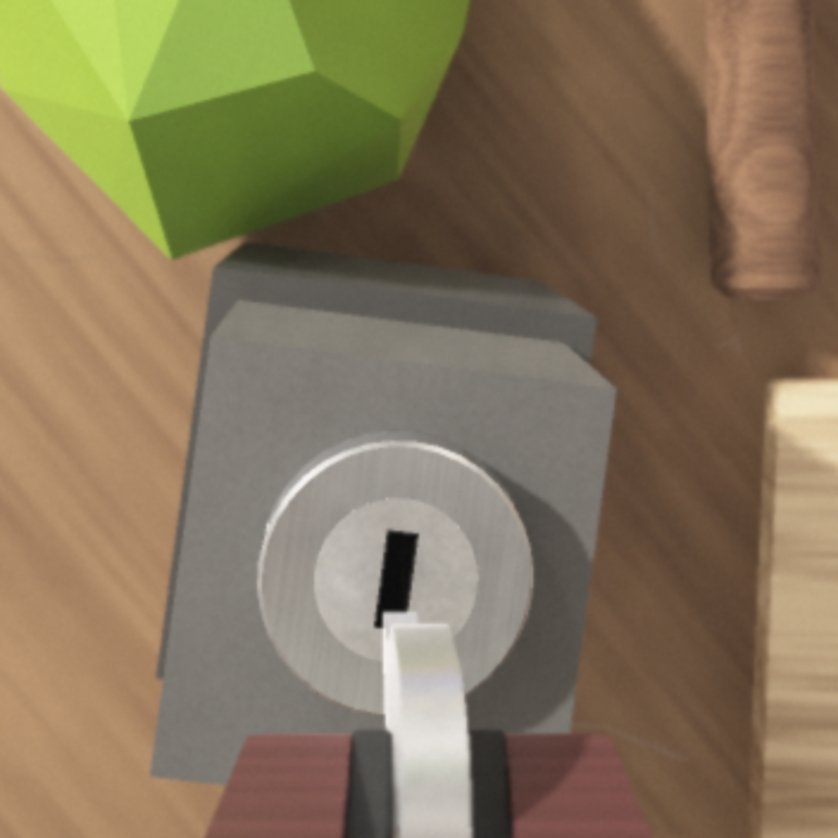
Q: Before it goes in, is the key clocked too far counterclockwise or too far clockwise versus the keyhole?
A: counterclockwise

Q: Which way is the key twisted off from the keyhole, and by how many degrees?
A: Counterclockwise, 8°

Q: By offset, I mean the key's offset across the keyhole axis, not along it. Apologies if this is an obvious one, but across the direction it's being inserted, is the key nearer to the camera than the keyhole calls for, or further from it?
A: further

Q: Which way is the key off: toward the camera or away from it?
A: Away from the camera, 3 mm.

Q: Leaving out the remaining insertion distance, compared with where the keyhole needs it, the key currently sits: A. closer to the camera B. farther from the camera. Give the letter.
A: B
